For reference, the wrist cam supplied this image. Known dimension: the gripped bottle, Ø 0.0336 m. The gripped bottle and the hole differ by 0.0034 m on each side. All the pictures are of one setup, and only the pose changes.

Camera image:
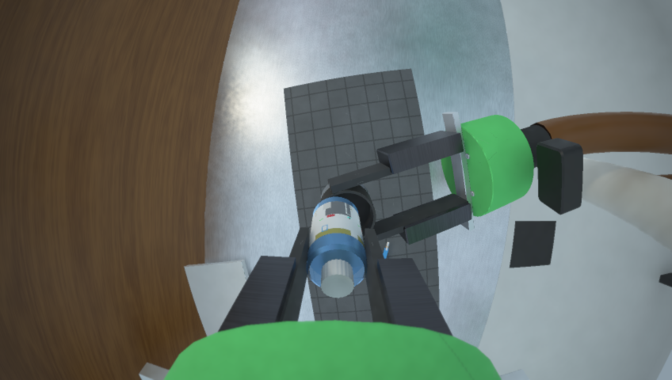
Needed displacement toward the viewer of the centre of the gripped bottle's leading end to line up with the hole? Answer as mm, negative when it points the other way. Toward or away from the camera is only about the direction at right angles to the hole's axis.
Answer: -4
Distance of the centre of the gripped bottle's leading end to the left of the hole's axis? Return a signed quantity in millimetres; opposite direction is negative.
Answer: 8
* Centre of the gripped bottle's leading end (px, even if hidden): [335, 216]
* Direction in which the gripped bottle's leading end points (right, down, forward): [-0.01, -0.39, 0.92]

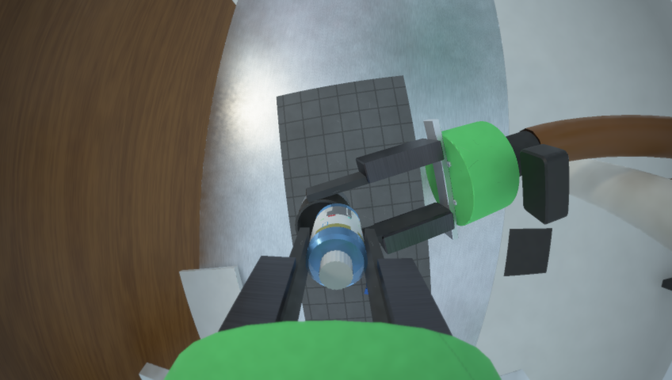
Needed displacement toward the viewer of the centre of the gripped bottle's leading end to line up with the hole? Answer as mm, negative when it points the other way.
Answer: -4
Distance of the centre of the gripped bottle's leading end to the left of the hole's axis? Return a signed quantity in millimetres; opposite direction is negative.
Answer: -10
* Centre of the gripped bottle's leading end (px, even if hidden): [337, 224]
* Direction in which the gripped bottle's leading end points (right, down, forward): [0.02, -0.22, 0.98]

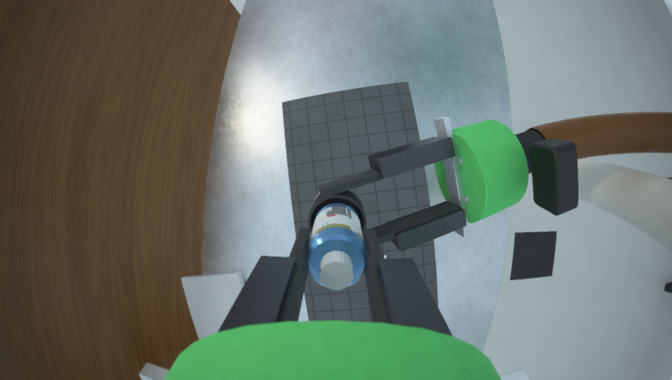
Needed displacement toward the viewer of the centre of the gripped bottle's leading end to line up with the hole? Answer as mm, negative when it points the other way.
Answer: 0
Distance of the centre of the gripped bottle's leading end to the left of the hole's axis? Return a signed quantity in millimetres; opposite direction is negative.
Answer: 0
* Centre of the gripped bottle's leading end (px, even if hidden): [337, 224]
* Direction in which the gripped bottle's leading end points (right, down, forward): [0.01, -0.23, 0.97]

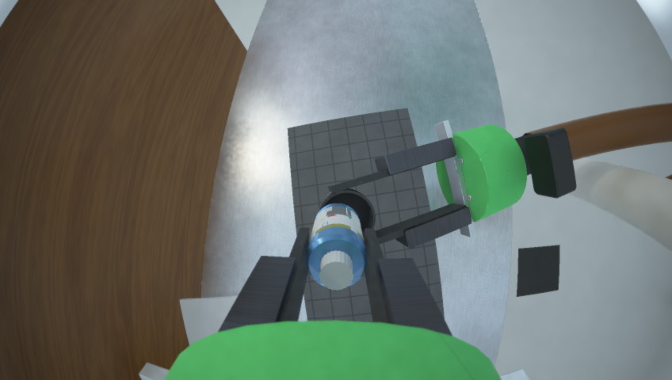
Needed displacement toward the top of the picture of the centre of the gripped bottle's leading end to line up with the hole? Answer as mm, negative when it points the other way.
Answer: 3
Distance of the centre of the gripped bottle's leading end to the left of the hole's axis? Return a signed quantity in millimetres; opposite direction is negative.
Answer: 7
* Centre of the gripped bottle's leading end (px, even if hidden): [337, 224]
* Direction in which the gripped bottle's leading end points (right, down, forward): [0.01, -0.23, 0.97]

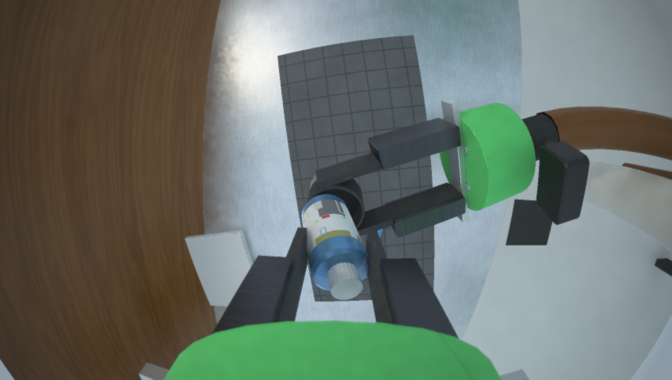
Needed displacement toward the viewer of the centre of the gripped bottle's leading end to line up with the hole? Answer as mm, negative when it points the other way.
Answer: -1
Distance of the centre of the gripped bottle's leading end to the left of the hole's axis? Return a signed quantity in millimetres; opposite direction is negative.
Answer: 8
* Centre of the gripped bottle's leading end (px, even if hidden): [324, 213]
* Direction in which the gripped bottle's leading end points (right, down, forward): [-0.19, -0.46, 0.87]

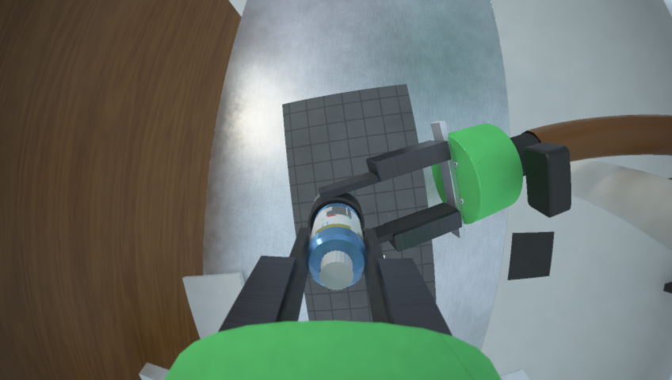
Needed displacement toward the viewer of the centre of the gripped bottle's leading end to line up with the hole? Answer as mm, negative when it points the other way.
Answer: -3
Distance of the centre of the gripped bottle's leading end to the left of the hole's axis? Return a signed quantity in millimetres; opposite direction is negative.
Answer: -1
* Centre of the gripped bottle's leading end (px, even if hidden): [337, 224]
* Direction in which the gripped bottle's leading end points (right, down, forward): [0.01, -0.23, 0.97]

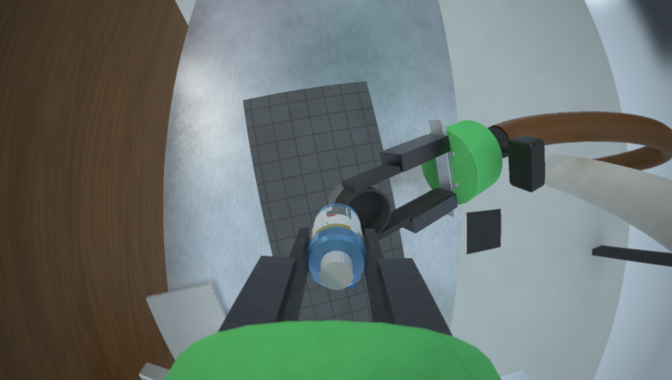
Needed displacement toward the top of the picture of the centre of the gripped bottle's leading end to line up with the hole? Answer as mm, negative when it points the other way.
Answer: 0
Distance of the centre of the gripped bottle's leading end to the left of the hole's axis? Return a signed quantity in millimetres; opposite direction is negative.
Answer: 30
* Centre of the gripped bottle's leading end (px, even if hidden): [337, 224]
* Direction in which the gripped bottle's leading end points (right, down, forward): [0.01, -0.23, 0.97]

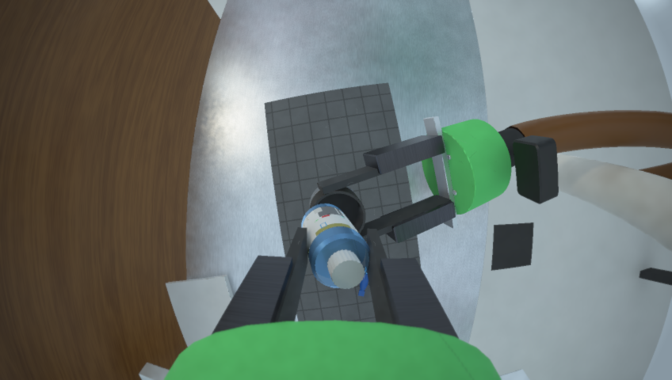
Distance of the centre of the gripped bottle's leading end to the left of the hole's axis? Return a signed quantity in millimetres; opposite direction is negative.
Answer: 12
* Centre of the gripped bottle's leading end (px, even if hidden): [323, 224]
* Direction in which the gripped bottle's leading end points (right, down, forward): [-0.21, -0.22, 0.95]
